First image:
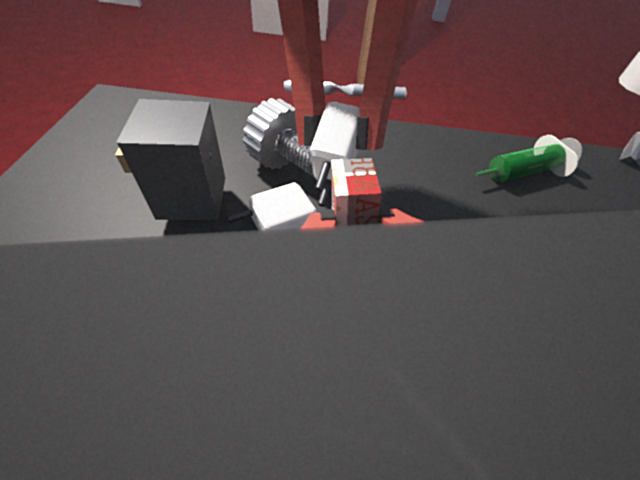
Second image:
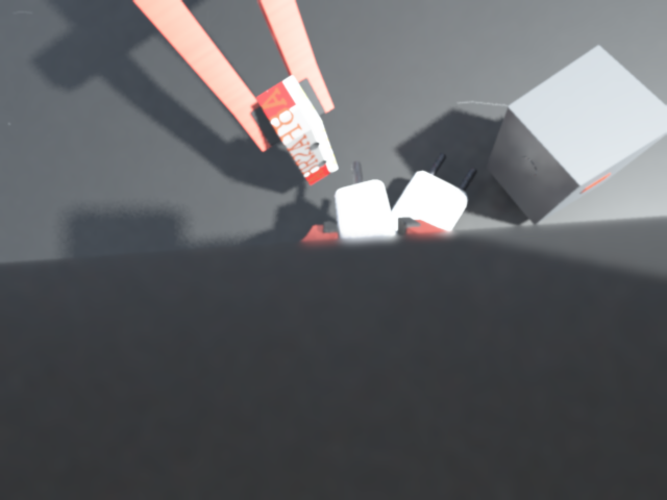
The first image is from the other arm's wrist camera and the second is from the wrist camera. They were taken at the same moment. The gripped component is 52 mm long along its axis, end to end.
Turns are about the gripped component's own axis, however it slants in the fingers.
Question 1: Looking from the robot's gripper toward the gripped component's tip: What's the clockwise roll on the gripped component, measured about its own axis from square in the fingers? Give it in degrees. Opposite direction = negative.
-15
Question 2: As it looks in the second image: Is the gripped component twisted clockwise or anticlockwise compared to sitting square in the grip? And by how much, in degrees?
Anticlockwise, 15°
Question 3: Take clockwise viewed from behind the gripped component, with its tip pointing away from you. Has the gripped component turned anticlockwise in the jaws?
Yes
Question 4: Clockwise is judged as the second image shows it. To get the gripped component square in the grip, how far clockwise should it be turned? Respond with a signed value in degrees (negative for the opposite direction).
15
